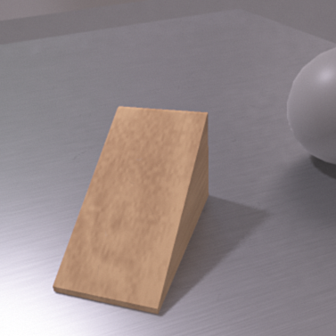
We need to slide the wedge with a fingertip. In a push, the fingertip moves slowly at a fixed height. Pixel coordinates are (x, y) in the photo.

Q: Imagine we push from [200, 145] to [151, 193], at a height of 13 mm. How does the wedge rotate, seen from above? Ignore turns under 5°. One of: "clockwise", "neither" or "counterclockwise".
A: neither
